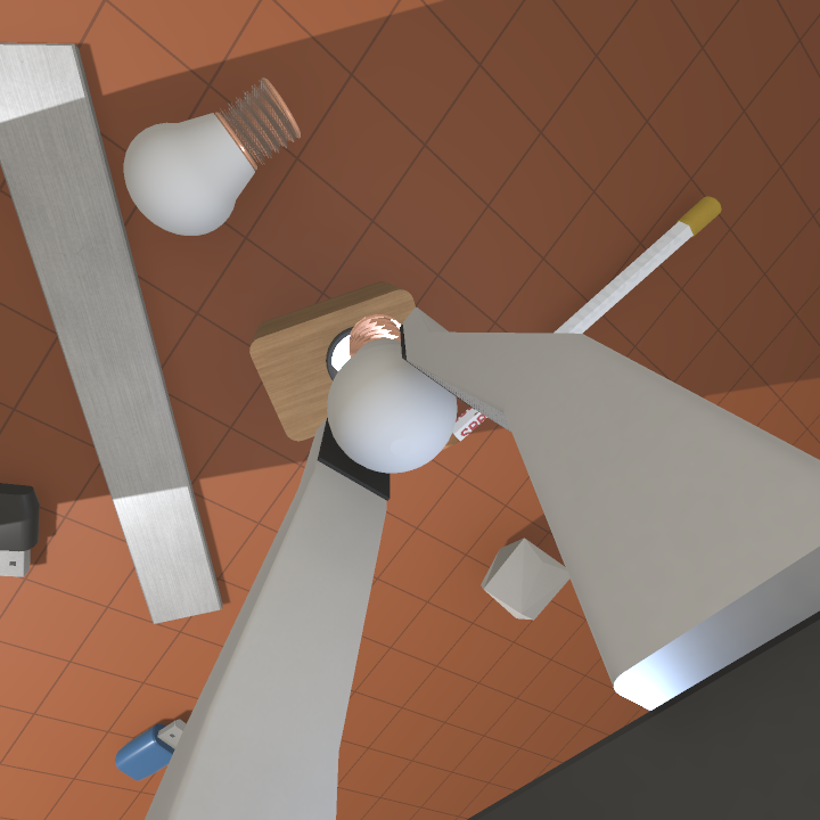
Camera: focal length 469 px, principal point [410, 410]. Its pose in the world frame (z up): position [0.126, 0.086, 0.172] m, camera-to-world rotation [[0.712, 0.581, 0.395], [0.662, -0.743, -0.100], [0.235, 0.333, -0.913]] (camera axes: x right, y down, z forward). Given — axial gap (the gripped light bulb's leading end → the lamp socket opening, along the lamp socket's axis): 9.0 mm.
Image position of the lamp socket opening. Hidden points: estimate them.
[362, 362]

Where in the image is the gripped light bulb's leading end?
[378, 340]

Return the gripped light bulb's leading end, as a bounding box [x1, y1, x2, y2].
[351, 315, 405, 364]

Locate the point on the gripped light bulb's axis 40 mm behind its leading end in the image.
[394, 420]

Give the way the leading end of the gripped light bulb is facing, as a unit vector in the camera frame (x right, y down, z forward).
[-0.14, -0.54, 0.83]

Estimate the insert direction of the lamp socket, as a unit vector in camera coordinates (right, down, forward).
[-0.24, -0.33, 0.91]

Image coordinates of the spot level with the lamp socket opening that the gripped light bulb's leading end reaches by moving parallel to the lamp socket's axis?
[373, 334]

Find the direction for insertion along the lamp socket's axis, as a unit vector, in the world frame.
[0.00, 0.00, -1.00]

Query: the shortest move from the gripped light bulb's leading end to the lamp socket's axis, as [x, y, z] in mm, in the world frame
[2.9, -8.5, 0.0]

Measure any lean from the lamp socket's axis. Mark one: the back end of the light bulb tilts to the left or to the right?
left

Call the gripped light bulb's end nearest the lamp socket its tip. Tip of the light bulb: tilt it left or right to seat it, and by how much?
Left by 5°

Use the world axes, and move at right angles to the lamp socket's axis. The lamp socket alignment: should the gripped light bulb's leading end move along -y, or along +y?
-y

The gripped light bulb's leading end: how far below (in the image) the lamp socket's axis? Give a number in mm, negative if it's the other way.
-8.2

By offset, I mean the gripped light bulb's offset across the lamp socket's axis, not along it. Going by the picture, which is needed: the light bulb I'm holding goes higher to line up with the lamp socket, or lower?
lower

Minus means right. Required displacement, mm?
3.6 mm

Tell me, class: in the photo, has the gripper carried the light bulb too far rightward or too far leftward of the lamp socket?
It has carried it too far rightward.

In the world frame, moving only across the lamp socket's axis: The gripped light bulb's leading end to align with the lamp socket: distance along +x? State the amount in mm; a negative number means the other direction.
+2.9

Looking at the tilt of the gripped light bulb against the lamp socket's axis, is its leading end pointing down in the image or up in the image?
Up
